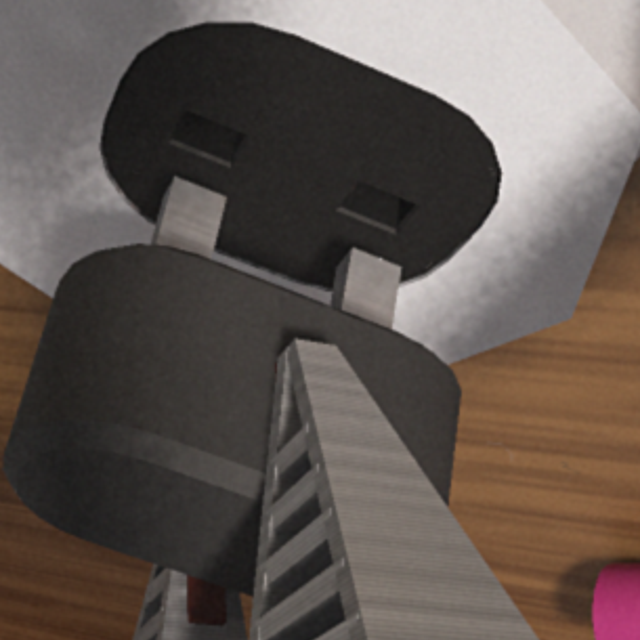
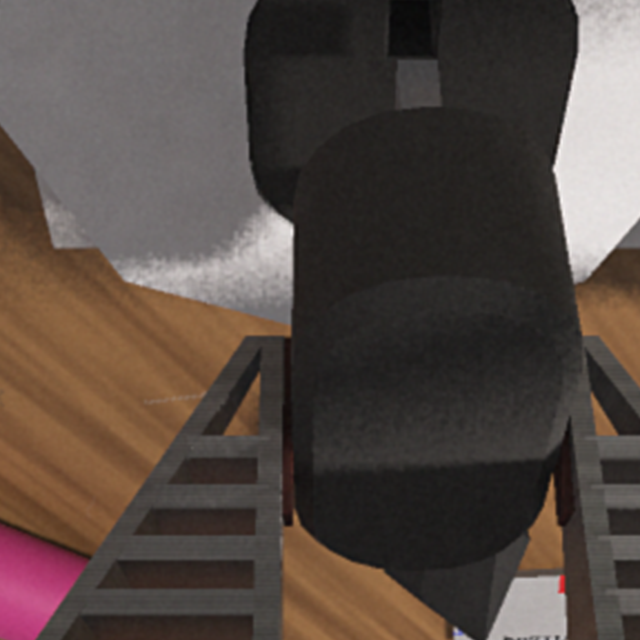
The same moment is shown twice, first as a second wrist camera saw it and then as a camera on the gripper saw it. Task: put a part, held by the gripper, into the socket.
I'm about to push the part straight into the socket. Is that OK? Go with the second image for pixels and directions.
Yes. It's lined up and straight, so slide it straight in.
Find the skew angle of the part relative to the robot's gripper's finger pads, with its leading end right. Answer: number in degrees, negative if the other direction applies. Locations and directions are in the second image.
0
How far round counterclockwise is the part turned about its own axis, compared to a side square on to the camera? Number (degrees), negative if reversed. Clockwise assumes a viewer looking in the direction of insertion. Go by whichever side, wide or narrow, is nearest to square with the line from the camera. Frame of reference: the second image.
-6
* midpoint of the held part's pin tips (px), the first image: [283, 229]
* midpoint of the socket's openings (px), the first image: [294, 174]
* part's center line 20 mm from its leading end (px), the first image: [253, 372]
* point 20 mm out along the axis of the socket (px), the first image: [265, 310]
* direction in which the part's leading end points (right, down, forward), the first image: [0.22, -0.87, 0.44]
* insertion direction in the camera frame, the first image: [0.21, -0.87, 0.44]
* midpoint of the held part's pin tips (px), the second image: [408, 161]
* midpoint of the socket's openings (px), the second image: [406, 111]
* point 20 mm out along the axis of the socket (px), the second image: [414, 236]
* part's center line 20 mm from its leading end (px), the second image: [417, 296]
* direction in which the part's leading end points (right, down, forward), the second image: [0.00, -0.81, 0.59]
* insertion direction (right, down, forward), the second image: [0.00, -0.81, 0.58]
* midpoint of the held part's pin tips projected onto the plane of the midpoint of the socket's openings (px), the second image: [405, 112]
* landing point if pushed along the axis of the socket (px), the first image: [295, 175]
